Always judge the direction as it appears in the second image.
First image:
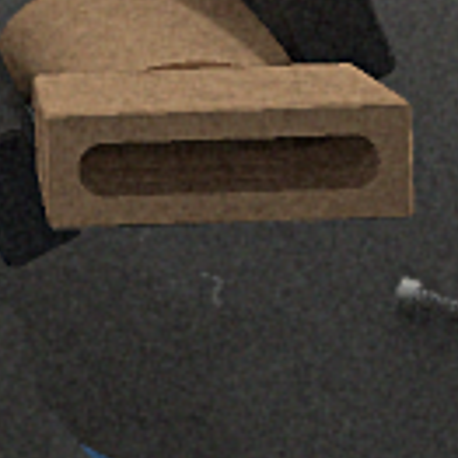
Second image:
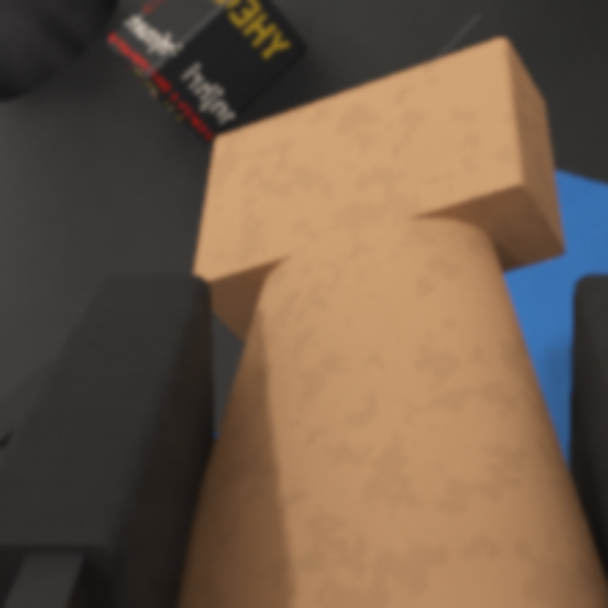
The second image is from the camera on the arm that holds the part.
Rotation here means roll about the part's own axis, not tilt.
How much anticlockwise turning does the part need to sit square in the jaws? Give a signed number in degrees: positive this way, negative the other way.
-26

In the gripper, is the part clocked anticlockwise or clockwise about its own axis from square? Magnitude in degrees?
anticlockwise, 26 deg
